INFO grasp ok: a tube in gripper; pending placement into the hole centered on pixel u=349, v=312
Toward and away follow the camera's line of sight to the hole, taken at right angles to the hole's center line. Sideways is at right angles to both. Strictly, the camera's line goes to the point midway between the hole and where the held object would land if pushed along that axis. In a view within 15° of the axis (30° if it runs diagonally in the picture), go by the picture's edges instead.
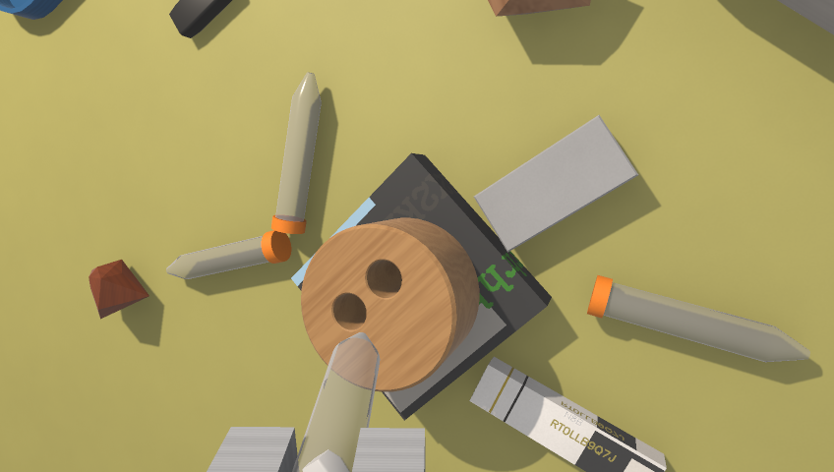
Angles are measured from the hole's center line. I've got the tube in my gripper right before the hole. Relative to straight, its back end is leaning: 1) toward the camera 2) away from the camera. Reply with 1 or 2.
1

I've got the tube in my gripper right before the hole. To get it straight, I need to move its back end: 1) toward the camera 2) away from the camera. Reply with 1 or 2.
2

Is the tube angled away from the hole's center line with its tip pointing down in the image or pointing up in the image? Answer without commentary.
Up

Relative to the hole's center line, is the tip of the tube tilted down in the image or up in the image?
Up

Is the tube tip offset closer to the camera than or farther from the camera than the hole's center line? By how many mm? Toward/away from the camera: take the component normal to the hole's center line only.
Closer, 18.8 mm

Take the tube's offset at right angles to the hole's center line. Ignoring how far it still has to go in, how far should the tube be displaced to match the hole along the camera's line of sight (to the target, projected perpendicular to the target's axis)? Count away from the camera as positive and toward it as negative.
+18.8 mm
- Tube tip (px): (361, 337)
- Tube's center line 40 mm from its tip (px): (336, 434)
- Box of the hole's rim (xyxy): [332, 293, 365, 330]
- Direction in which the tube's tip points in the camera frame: [0.03, -0.33, 0.94]
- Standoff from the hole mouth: 31.9 mm
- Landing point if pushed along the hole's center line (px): (403, 310)
